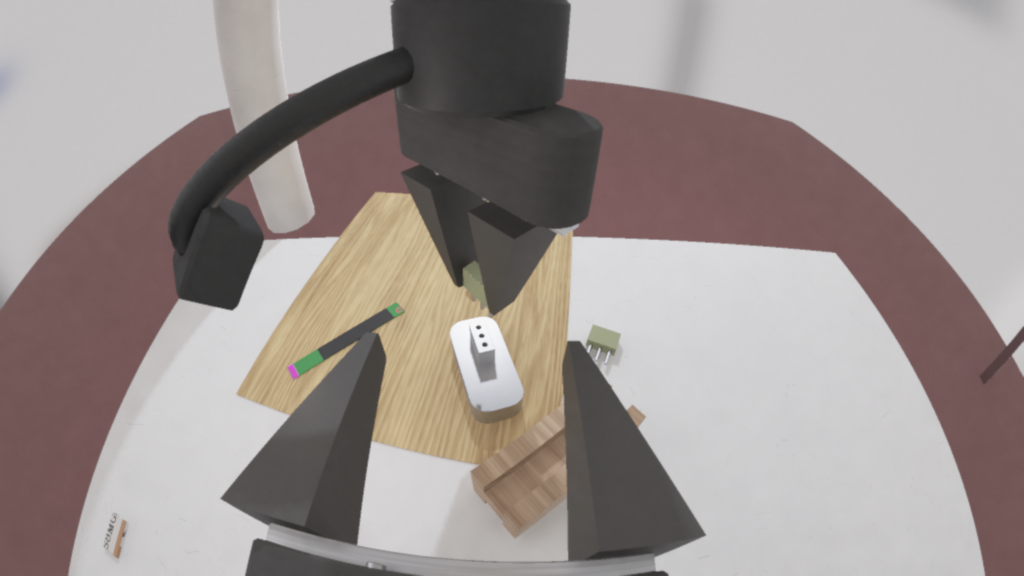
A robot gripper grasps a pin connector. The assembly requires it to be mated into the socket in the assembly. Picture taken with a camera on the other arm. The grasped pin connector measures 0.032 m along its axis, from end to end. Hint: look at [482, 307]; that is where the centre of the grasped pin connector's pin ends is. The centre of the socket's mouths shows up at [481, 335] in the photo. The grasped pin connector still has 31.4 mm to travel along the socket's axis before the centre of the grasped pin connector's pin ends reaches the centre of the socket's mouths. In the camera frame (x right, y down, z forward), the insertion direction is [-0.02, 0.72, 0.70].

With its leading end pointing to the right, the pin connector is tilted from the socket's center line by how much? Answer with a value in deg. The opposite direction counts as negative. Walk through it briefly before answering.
Leading end at [482, 307]
20 mm back along its center line: [483, 289]
If it were straight, that would be at [481, 284]
The difference has a component of 1.2 px to the right
At about 1.69 px/mm, that's 1.2 / 1.69 = 0.7 mm
Its top leans asin(0.7 / 20) = 2° that way, so its leading end points to the left
Answer: -2
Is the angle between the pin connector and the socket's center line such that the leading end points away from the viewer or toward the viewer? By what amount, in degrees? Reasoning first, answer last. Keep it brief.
Leading end at [482, 307]
20 mm back along its center line: [483, 289]
If it were straight, that would be at [481, 284]
The difference has a component of 4.0 px toward the viewer
At about 1.18 px/mm, that's 4.0 / 1.18 = 3.4 mm
Its top leans asin(3.4 / 20) = 10° that way, so its leading end points away from the viewer
Answer: 10° away
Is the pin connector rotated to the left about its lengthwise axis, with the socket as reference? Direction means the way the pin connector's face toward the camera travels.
no
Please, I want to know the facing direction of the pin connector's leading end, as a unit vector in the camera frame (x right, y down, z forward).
[-0.07, 0.59, 0.80]
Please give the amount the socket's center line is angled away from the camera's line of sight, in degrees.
38
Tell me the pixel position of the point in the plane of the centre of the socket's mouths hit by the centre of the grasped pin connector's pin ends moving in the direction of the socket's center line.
[483, 338]
